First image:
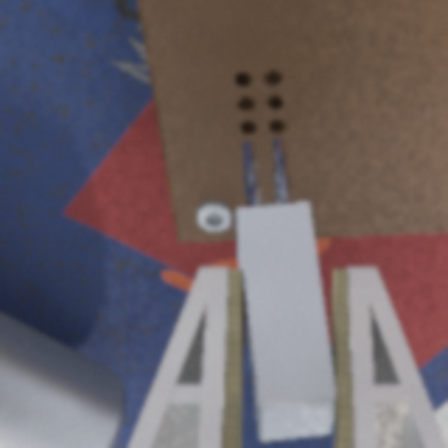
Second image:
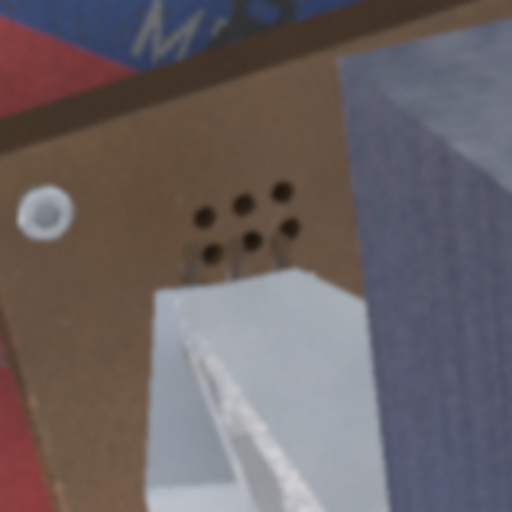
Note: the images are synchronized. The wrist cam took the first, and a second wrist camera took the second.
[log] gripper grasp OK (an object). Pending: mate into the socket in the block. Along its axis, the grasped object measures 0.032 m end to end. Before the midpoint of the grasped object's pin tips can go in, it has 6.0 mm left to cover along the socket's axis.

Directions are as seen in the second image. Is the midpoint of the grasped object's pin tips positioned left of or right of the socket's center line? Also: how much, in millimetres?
left, 3.2 mm
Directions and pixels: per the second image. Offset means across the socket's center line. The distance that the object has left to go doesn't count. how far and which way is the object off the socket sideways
3.2 mm left
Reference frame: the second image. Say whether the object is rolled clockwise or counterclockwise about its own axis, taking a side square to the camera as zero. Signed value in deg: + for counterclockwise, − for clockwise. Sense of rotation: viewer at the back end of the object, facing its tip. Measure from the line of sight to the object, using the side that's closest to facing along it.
5
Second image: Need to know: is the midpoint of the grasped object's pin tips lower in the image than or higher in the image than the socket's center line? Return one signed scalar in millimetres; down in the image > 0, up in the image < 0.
1.1
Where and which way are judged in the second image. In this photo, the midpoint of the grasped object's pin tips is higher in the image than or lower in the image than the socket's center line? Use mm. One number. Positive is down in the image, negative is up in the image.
1.1
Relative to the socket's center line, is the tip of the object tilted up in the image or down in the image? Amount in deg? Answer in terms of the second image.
up, 12 degrees
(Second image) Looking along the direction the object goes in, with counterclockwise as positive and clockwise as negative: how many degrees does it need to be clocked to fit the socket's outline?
3°
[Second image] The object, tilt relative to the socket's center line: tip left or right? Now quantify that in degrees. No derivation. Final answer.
right, 18 degrees
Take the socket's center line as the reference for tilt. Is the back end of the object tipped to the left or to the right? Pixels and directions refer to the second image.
left
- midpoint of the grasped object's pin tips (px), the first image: (263, 158)
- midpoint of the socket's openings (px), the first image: (260, 104)
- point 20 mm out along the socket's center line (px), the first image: (256, 217)
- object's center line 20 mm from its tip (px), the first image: (283, 315)
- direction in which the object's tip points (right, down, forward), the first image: [-0.11, -0.90, 0.41]
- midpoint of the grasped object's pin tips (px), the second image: (237, 262)
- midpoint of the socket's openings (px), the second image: (248, 224)
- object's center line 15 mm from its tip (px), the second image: (241, 371)
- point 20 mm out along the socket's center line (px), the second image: (350, 312)
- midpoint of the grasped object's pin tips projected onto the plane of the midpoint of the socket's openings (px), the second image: (212, 238)
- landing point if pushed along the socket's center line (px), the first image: (264, 127)
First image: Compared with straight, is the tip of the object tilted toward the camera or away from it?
The tip is tilted 20° toward the camera.
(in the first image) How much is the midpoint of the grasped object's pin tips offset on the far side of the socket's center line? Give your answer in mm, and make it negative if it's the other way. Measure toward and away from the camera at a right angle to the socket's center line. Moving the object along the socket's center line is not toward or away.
3.3
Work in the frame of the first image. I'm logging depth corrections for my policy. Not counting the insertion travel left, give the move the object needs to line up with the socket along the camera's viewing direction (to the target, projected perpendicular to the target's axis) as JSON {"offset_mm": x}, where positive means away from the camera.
{"offset_mm": -3.3}
